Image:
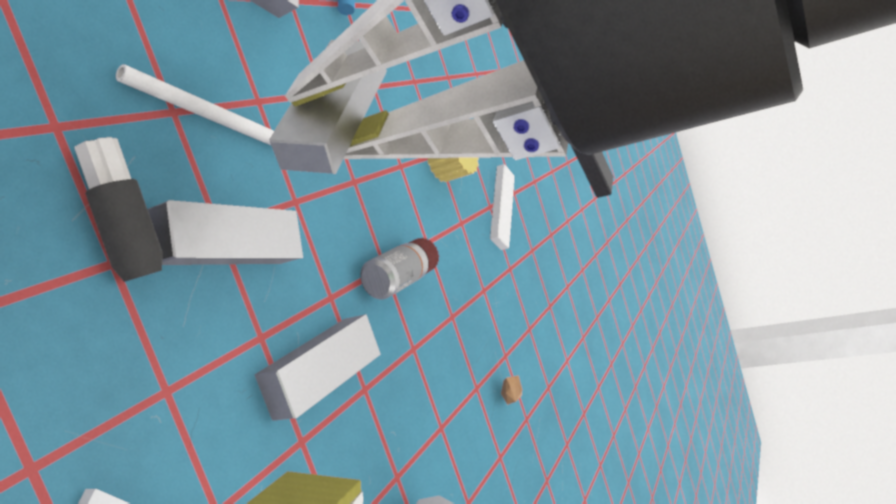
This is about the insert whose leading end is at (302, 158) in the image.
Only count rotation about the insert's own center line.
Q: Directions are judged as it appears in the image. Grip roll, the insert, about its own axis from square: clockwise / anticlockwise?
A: clockwise
